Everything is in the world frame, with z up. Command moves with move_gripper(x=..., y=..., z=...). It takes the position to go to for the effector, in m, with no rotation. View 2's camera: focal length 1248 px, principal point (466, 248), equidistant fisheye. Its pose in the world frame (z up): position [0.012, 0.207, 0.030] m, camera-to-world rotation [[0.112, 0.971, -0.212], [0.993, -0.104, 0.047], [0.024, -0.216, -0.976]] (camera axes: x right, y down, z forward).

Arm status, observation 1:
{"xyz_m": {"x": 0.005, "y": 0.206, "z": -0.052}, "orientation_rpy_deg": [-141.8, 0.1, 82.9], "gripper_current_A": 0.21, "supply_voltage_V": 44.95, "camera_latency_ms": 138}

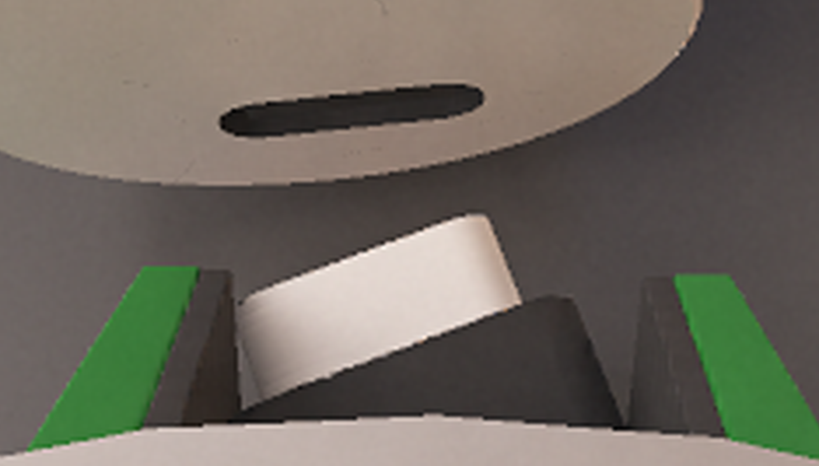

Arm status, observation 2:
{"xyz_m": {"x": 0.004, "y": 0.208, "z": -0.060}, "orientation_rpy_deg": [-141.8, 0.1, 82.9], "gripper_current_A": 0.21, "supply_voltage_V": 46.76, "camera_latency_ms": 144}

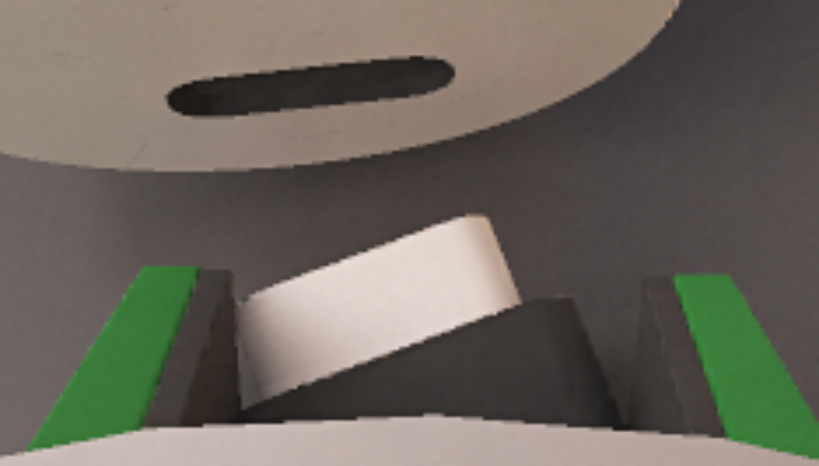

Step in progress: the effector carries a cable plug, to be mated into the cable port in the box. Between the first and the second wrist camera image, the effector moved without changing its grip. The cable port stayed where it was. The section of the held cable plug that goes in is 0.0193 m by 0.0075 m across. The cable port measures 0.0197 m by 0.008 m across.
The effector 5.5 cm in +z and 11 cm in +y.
move_gripper(x=0.004, y=0.318, z=-0.005)
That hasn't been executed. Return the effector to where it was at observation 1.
move_gripper(x=0.005, y=0.206, z=-0.052)
